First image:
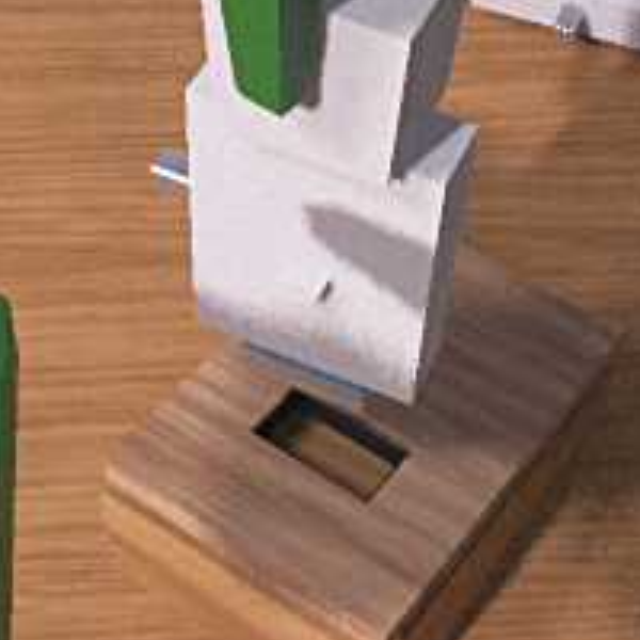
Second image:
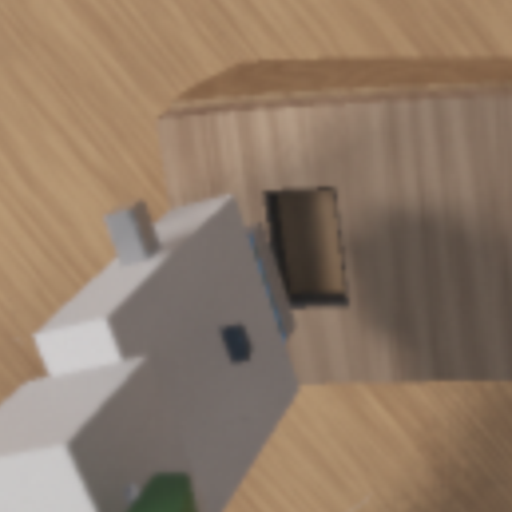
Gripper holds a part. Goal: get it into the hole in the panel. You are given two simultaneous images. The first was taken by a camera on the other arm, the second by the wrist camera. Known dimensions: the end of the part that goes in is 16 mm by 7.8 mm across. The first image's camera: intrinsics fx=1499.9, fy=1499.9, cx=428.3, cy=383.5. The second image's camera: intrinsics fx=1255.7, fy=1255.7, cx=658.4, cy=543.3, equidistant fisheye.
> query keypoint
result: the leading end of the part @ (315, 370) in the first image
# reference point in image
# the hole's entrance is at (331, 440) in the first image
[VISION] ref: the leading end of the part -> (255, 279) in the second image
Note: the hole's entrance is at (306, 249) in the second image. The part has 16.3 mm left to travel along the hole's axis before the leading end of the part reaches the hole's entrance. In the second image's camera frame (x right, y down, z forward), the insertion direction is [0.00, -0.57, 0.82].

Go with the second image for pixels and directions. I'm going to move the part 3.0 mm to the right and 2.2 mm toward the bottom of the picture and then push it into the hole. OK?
No. Swing the part's rear end 4 deg to the right, pivoting on its leading end. Twist it 11 deg clockwise, as seen from its rear end. Then make that move, and push it straight in.
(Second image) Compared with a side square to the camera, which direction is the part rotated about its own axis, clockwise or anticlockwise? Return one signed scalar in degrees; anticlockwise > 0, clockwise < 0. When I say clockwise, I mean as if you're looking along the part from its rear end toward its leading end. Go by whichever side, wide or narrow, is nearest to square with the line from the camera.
-33
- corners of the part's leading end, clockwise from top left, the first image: (274, 329), (381, 371), (358, 413), (249, 370)
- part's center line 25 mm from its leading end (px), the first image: (324, 240)
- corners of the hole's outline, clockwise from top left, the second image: (267, 194), (332, 190), (345, 303), (282, 305)
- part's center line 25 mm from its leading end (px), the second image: (187, 359)
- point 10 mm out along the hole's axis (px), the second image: (289, 275)
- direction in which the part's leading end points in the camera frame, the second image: [0.07, -0.57, 0.82]
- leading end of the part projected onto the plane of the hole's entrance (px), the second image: (285, 236)
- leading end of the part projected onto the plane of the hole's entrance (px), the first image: (306, 446)
